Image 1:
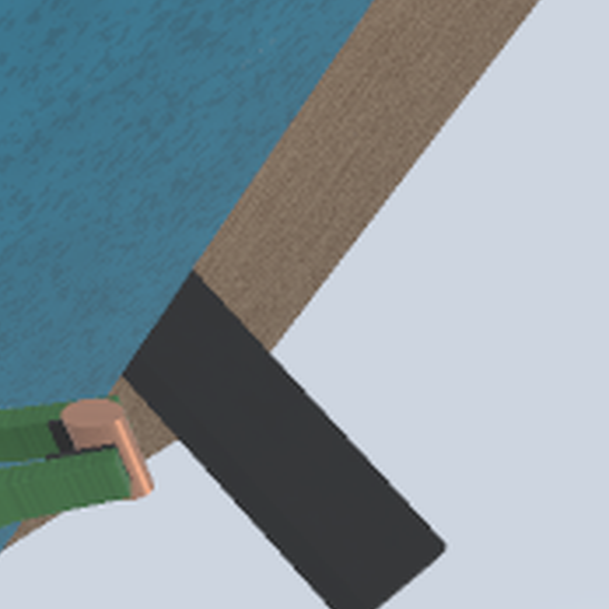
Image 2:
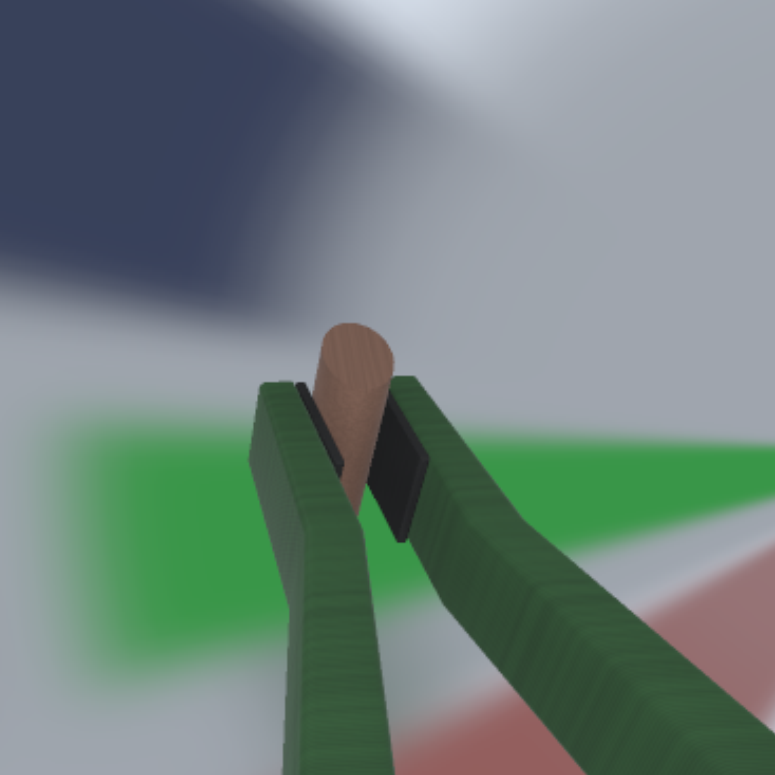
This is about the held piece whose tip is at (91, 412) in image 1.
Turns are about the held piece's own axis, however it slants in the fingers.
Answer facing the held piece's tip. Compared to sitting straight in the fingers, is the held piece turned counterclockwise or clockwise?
clockwise

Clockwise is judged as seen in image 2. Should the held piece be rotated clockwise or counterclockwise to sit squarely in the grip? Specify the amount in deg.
12° counterclockwise

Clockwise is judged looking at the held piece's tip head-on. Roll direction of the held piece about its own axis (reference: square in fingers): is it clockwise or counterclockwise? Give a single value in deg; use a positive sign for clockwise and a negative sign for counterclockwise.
+12
